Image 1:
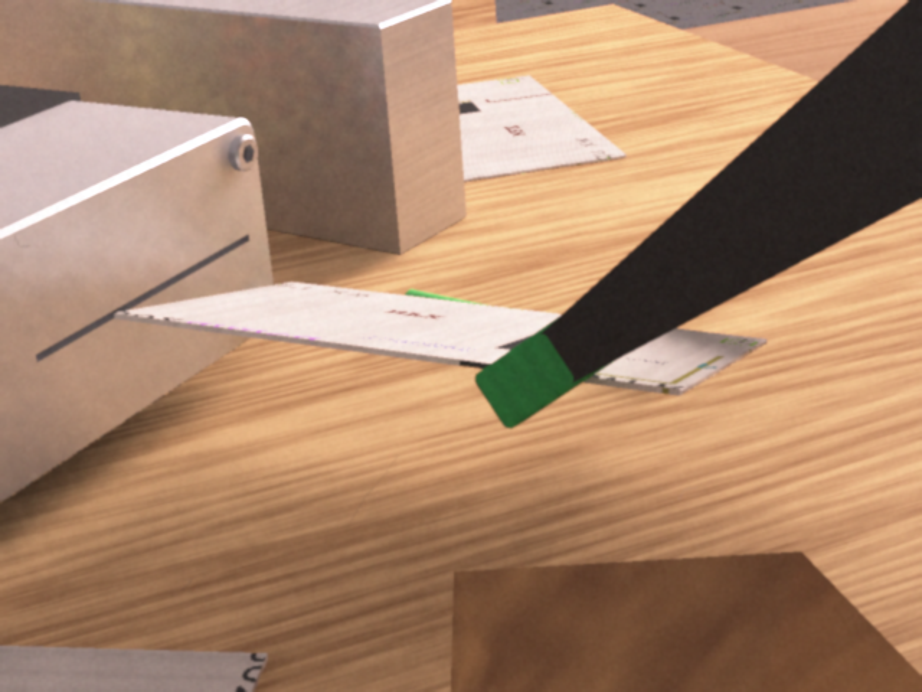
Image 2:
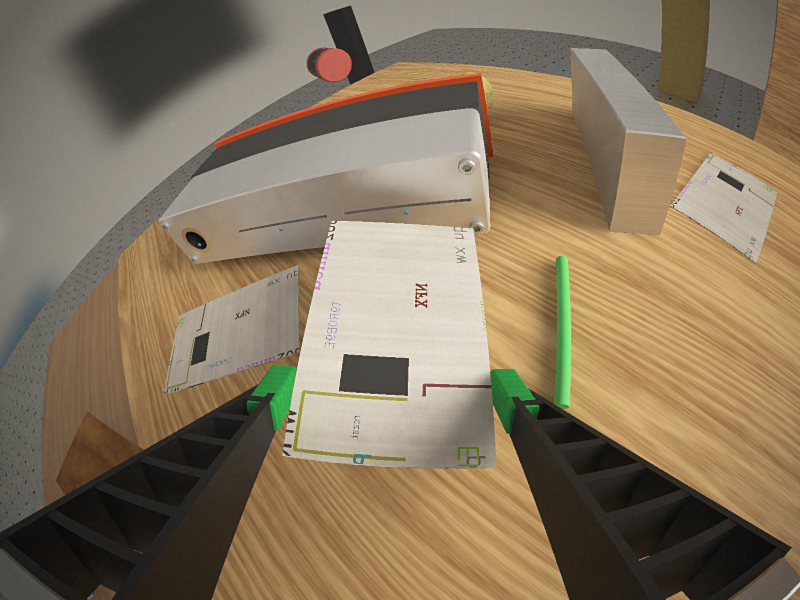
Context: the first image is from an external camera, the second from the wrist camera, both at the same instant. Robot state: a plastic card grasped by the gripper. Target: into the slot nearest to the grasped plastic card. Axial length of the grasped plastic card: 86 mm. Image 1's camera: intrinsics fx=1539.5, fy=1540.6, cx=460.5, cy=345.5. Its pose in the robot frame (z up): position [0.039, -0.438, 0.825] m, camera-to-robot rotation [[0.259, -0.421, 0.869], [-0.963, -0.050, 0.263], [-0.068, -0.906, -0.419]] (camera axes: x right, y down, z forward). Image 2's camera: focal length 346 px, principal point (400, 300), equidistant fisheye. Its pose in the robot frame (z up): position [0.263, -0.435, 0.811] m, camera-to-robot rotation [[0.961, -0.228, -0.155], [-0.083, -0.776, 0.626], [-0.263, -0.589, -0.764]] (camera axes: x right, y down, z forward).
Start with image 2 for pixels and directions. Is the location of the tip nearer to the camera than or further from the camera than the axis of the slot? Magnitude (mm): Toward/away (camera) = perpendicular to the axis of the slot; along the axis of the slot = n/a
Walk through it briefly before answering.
Image 2: tip at (402, 224), slot at (403, 206)
Image 1: tip at (211, 298), slot at (151, 292)
Let g be the gap along the axis, d the offset away from image 2's camera, and s the offset to the right in image 2
s ≈ 1.1 mm
In image 2 it looks 6.9 mm out along the axis: 0.64 g + 0.77 d = 6.9
In image 1 it looks -0.8 mm across the axis (down is positive): 1.0 d - 0.06 s = -0.8
Solving: g = 11.7 mm, d = -0.7 mm
=> 0.7 mm nearer

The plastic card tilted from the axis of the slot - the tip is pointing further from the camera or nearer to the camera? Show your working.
If it were straight, the plastic card would be seen about 43° from end-on
It's seen about 42° from end-on
Its back end leans 43 - 42 = 1° nearer to the camera, so its tip points further from the camera
=> Further

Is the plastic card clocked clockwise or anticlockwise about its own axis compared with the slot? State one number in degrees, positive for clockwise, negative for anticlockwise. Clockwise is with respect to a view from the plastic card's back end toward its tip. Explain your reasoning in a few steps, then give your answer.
Across its tip, its midline runs from (335, 221) to (469, 228)
Matched to the slot, that would run from (340, 235) to (469, 213)
So it's rolled about 17° clockwise
=> 17

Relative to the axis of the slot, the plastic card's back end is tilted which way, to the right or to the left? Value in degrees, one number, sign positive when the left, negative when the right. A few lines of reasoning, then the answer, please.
Tip at (402, 224)
50 mm back along its center line: (395, 341)
If it were straight, that would be at (375, 340)
The difference has a component of 19.5 px to the right
At about 3.45 px/mm, that's 19.5 / 3.45 = 5.7 mm
Its back end leans asin(5.7 / 50) = 7° that way, so its tip points to the left
=> -7

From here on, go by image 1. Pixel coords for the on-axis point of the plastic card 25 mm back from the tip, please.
(347, 315)

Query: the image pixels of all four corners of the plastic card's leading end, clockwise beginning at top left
(119, 311), (287, 282), (287, 287), (119, 317)

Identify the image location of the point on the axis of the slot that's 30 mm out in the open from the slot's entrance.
(299, 319)

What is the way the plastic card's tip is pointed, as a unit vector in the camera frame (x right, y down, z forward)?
[-0.92, -0.12, 0.37]

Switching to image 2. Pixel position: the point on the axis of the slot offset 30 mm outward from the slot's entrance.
(390, 260)

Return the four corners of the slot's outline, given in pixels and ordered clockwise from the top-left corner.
(344, 212), (468, 198), (469, 201), (345, 214)

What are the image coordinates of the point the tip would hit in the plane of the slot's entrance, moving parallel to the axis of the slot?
(406, 205)

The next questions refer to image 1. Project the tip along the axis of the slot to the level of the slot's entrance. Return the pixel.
(156, 289)
